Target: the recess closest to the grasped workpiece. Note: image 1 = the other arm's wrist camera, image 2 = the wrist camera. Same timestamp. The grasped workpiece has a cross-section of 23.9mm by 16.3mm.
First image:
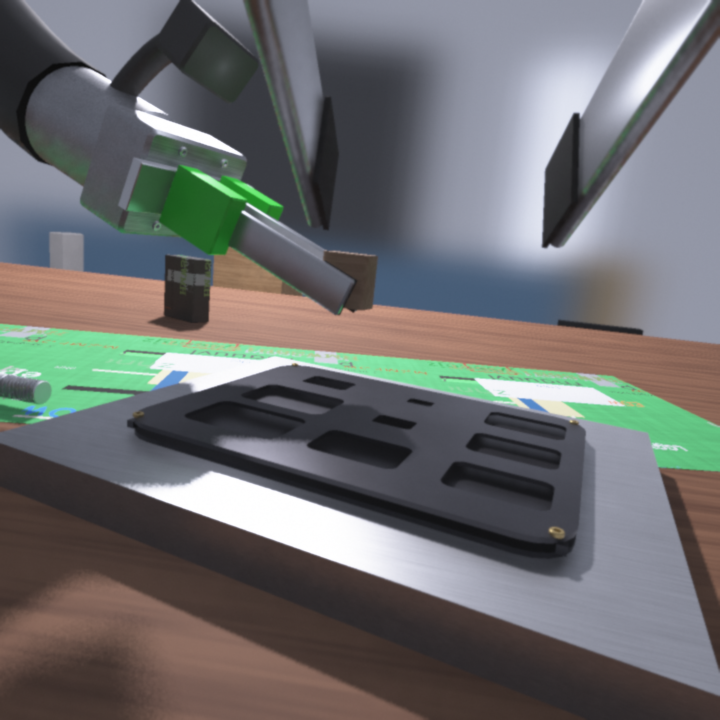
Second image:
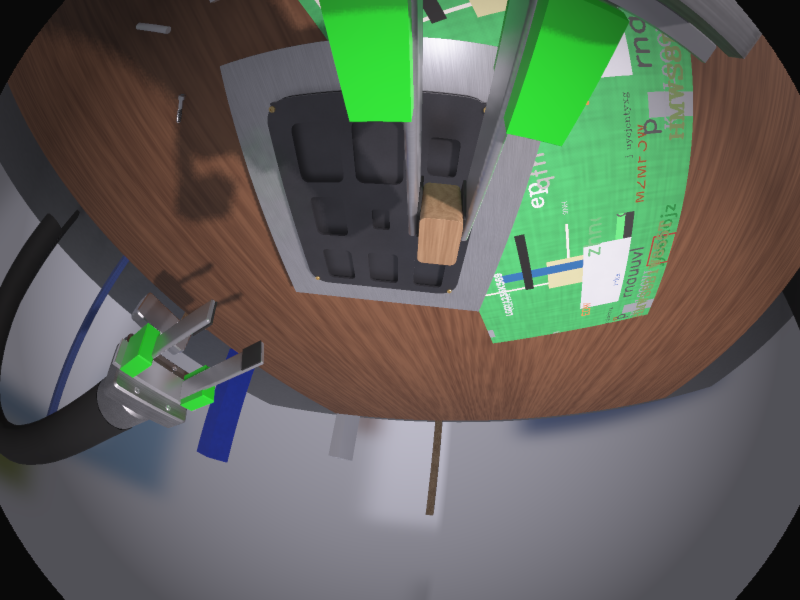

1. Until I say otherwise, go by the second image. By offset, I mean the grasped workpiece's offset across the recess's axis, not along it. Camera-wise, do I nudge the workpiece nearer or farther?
nearer

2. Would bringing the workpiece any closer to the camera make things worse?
No

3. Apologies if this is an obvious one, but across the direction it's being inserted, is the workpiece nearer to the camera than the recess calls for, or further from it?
further

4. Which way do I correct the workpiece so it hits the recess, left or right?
right

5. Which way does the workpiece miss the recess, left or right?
left
